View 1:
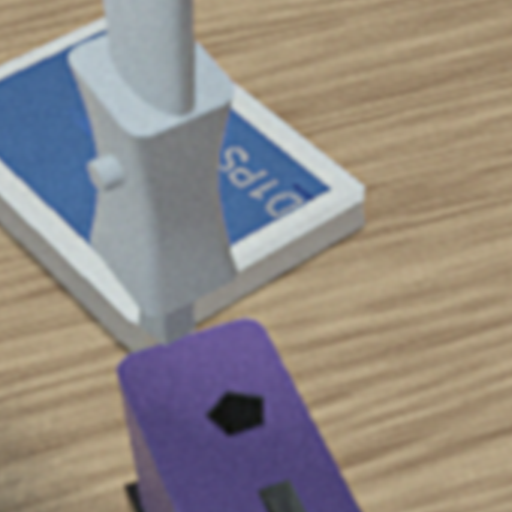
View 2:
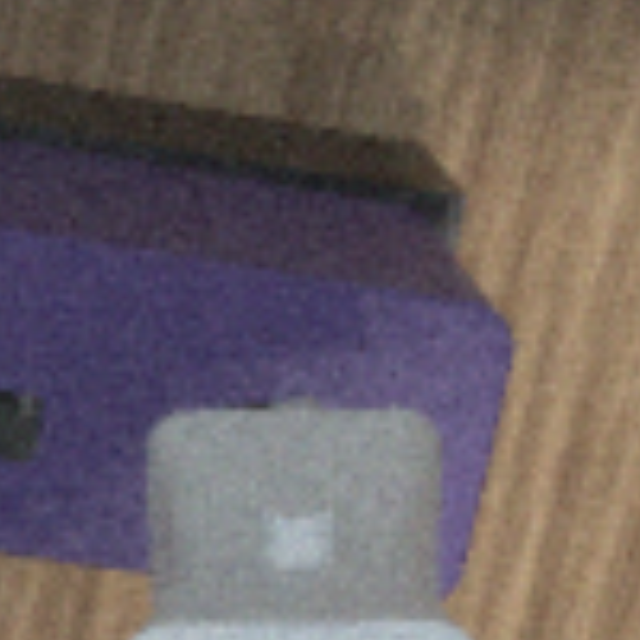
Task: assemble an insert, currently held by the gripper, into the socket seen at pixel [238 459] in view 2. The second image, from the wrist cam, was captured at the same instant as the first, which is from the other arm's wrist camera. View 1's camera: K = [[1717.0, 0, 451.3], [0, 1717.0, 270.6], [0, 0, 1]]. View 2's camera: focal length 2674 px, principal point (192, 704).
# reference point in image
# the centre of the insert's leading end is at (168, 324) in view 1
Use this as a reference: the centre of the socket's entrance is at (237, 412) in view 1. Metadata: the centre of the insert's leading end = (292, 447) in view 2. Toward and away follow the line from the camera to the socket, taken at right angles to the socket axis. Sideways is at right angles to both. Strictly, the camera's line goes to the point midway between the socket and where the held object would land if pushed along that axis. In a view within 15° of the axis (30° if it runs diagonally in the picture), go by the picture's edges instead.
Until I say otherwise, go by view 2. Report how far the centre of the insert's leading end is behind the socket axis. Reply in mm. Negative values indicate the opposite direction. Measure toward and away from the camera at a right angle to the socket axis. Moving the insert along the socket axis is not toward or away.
-7.5
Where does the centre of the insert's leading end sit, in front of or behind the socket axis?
In front
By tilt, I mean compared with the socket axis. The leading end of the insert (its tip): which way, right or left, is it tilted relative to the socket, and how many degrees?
Right, 6.5°
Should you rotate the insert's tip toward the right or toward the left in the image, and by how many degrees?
Toward the left, 6.5°
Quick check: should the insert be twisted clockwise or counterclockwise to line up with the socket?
clockwise
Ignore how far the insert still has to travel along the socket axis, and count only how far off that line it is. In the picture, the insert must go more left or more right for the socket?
More left
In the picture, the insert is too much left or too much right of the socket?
Too much right
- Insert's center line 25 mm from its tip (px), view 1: (160, 202)
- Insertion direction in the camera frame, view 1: [-0.01, 0.71, 0.71]
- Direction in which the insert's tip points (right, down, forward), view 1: [-0.09, 0.64, 0.76]
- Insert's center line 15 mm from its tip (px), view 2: (294, 528)
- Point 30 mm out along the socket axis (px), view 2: (290, 606)
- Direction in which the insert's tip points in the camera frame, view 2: [0.03, -0.40, 0.91]
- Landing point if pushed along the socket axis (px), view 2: (251, 349)
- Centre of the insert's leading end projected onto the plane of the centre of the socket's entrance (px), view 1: (185, 433)
